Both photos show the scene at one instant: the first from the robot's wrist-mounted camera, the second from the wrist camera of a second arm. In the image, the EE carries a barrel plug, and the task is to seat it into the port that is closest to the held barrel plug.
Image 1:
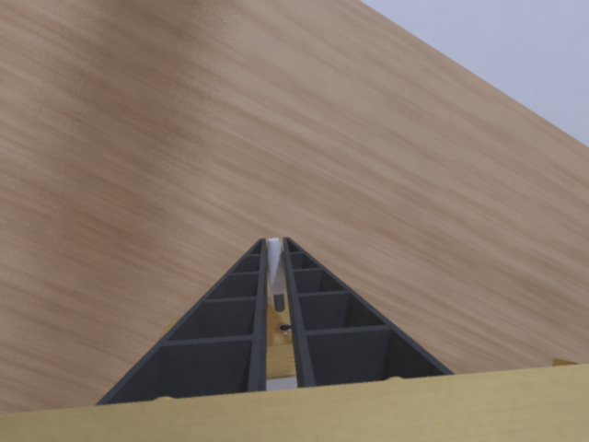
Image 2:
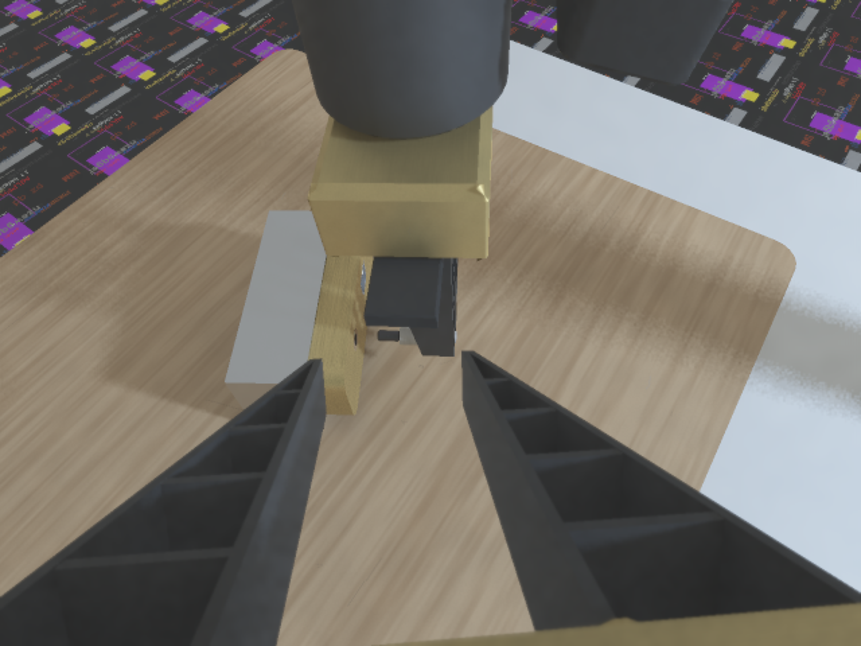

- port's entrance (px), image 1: (285, 327)
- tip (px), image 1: (280, 310)
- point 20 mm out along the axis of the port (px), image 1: (282, 292)
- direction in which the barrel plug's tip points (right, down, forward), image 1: [0.08, 0.98, 0.20]
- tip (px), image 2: (377, 335)
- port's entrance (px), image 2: (355, 339)
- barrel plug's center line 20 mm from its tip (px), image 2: (418, 336)
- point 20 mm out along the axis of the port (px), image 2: (396, 340)
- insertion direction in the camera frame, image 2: [-1.00, -0.02, 0.05]
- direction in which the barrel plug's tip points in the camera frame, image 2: [-1.00, -0.02, 0.04]
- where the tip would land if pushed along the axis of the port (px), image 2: (355, 335)
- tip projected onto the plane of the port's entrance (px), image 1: (281, 329)
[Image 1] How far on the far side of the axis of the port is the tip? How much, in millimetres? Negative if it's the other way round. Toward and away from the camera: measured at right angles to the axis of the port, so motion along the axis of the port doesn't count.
-1.3
